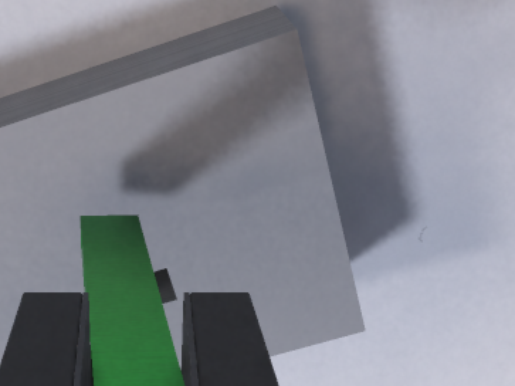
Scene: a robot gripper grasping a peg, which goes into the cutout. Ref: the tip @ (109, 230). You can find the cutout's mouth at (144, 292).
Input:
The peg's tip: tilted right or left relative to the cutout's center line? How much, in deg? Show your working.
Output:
Tip at (109, 230)
50 mm back along its center line: (125, 327)
If it were straight, that would be at (94, 338)
The difference has a component of 30.1 px right
At about 6.21 px/mm, that's 30.1 / 6.21 = 4.8 mm
Its back end leans asin(4.8 / 50) = 6° that way, so its tip points left
So: 6° left
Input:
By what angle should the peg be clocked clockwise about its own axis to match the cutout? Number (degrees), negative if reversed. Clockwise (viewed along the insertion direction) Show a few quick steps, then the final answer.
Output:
Across its tip, its midline runs from (80, 231) to (137, 230)
Matched to the cutout, that would run from (82, 240) to (136, 221)
So it's rolled about 18° clockwise
So: -18
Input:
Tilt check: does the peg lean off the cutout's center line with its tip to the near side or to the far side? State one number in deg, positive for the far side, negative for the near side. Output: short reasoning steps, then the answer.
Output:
If it were straight, the peg would be seen about 20° from end-on
It's seen about 18° from end-on
Its back end leans 20 - 18 = 2° to the near side, so its tip points to the far side
So: 2
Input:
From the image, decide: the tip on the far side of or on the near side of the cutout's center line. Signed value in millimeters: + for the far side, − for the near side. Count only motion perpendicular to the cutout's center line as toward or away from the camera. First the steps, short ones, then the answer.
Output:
Tip at (109, 230), cutout at (144, 292)
Gap along the axis ≈ 15.6 mm
Pushed straight in, it lands at (112, 206)
Its miss has a component of 82.3 px to the near side
Scale that way ≈ 4.09 px/mm
Offset = 82.3 / 4.09 = 20.1 mm
So: -20.1
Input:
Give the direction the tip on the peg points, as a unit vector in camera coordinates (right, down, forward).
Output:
[-0.08, -0.45, 0.89]
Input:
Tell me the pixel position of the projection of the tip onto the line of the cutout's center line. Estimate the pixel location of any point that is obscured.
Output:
(143, 320)
